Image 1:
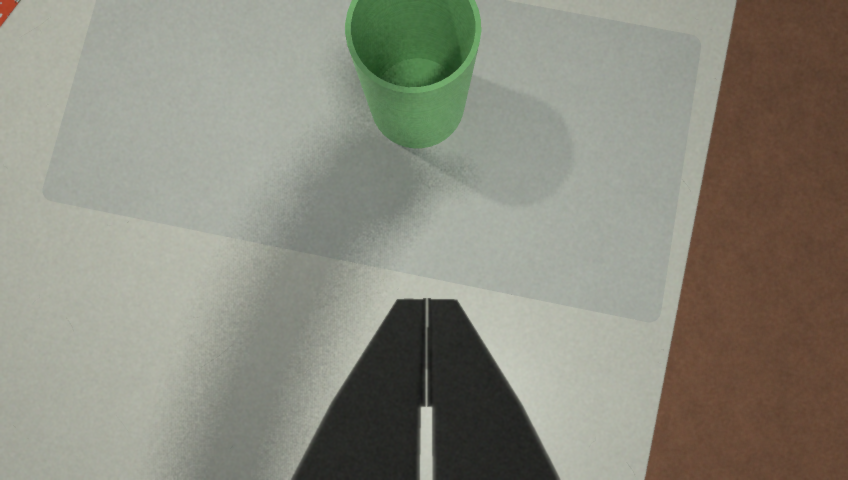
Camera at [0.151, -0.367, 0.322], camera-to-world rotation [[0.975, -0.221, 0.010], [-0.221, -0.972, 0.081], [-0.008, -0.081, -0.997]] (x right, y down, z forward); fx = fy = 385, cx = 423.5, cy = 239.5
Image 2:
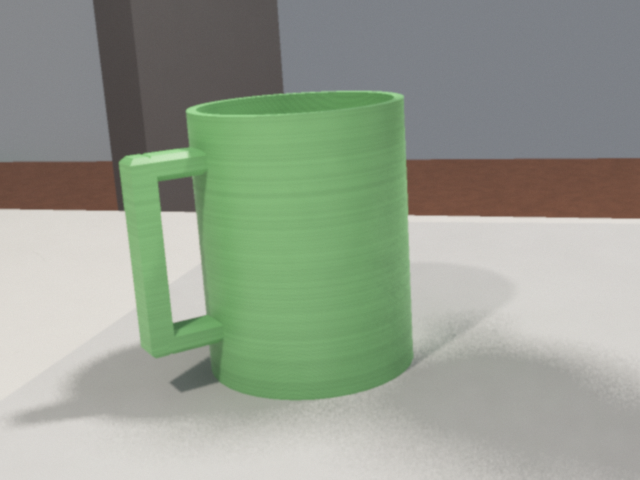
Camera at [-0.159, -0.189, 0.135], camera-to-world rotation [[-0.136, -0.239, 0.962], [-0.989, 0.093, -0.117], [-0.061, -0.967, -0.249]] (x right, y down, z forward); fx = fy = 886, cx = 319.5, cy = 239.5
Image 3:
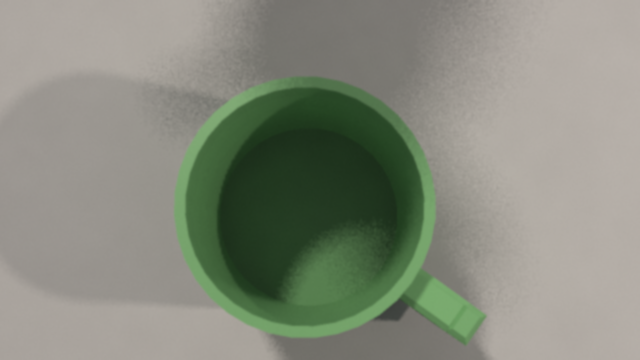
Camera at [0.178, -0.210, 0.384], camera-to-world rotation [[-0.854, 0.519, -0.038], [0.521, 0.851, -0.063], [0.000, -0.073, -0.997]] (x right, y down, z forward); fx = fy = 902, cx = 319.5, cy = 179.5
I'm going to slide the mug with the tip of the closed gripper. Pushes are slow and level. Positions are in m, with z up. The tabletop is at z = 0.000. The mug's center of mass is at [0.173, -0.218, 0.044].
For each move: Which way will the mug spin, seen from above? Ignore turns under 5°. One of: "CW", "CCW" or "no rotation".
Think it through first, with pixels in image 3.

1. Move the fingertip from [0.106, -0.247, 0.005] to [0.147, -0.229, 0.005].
Center of mass: [320, 222]
Path: [420, 84] to [359, 169]
The line of the push goes through the center of mass.
That leaves almost no lever to turn it.
Answer: no rotation
